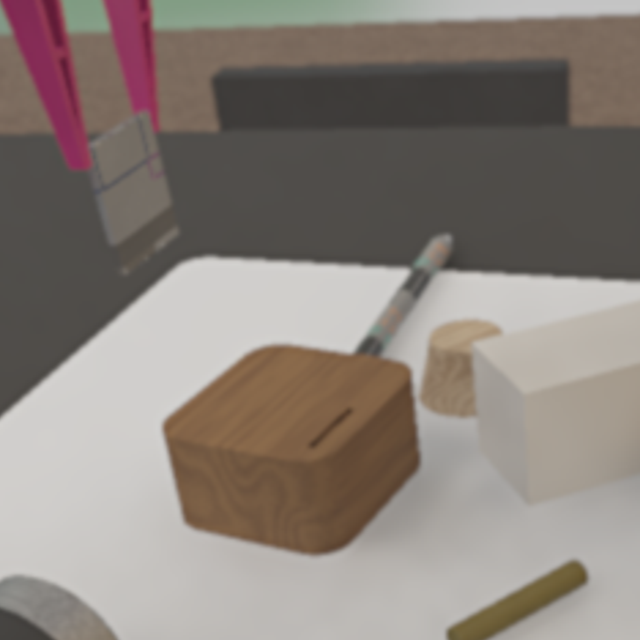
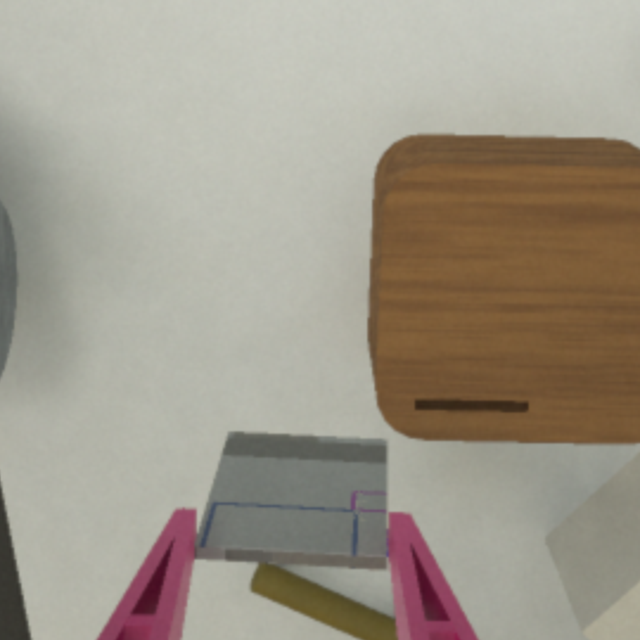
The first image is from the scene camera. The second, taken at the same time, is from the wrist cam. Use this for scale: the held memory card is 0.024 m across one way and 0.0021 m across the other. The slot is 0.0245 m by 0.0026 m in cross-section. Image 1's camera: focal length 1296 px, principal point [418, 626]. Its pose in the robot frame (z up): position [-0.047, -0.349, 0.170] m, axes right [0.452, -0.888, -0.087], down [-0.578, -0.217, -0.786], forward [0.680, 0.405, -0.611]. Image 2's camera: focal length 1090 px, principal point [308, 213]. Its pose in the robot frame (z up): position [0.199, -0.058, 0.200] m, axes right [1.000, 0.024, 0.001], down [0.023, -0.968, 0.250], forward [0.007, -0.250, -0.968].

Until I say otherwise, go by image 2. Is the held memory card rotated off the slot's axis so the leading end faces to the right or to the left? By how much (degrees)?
Right, 4°
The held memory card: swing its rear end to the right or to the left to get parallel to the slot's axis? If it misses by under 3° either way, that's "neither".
Right
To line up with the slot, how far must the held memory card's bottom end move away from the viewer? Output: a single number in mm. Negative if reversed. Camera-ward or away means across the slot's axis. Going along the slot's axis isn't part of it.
30.8
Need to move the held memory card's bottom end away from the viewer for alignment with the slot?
Yes
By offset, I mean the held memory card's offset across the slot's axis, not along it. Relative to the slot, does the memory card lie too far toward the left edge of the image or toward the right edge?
It lies too far toward the left edge.
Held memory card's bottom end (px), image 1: [149, 253]
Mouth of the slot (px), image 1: [330, 427]
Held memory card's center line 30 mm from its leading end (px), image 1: [117, 137]
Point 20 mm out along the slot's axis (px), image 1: [322, 366]
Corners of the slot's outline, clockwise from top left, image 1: [306, 446], [347, 407], [354, 409], [313, 448]
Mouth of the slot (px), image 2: [471, 405]
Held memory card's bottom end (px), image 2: [307, 440]
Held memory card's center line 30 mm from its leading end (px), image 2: [291, 549]
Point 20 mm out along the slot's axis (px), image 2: [486, 448]
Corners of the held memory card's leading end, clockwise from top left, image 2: [228, 430], [386, 438], [386, 451], [228, 443]
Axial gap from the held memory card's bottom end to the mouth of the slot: 65.6 mm
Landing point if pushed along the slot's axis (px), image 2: [307, 299]
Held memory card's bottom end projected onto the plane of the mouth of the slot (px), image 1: [198, 474]
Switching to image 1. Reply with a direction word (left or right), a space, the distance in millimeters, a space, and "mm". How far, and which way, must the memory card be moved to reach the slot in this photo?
right 40.4 mm
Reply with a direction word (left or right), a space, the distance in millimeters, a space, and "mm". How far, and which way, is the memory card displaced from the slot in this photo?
left 40.4 mm
